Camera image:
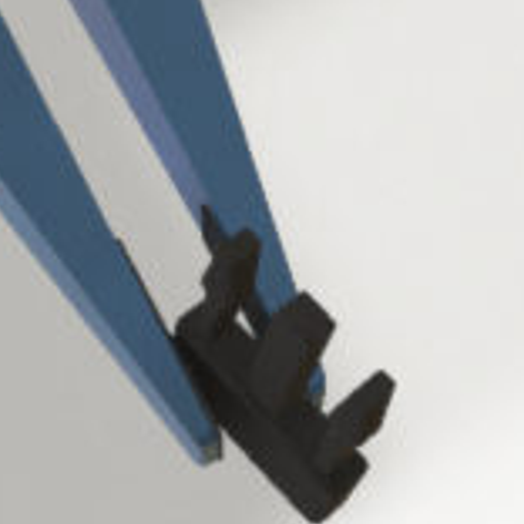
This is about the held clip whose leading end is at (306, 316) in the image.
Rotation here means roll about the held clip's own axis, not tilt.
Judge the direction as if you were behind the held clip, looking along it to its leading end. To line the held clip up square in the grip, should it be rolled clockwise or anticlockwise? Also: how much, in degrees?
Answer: Anticlockwise, 15°
